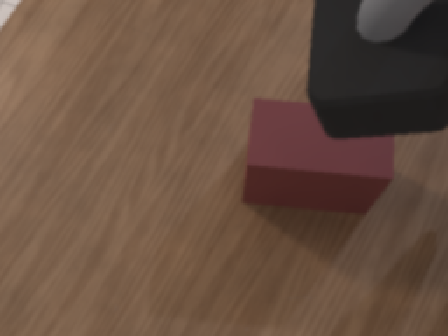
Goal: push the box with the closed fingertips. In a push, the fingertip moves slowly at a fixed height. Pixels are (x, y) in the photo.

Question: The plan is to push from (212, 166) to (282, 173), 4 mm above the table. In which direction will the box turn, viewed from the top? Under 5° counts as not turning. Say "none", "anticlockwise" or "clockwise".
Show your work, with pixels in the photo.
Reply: In the photo, it goes mostly right.
The center of mass is at (313, 160). Projected to the push's height, it's at (307, 176).
The push's line passes through the center of mass.
Pushing right, through the center of mass, slides it with almost no turn.
Answer: none
